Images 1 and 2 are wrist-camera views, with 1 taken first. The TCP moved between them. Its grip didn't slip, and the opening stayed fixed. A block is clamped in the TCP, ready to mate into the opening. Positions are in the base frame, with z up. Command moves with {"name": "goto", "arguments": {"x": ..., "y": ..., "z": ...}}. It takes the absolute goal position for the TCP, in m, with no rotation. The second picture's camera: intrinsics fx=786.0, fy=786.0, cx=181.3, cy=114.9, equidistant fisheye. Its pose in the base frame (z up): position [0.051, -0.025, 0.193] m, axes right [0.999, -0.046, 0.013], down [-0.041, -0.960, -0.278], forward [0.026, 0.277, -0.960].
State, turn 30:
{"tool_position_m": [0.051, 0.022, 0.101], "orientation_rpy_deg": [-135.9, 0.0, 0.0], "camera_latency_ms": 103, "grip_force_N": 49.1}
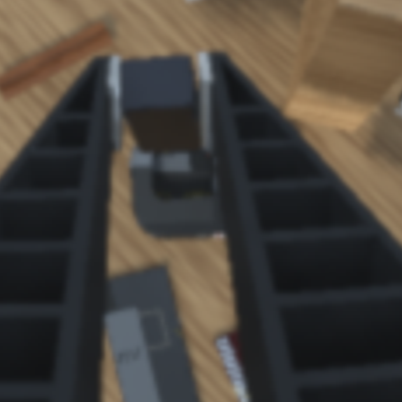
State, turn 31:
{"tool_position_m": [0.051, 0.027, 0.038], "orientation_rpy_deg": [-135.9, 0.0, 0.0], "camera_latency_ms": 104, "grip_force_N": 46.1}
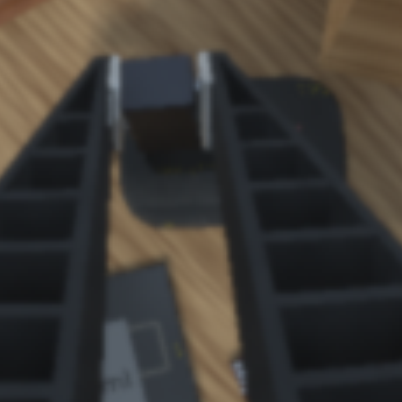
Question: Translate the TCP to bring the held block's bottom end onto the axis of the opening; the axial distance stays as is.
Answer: {"name": "goto", "arguments": {"x": 0.055, "y": 0.027, "z": 0.038}}
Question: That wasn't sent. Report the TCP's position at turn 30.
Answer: [0.051, 0.022, 0.101]
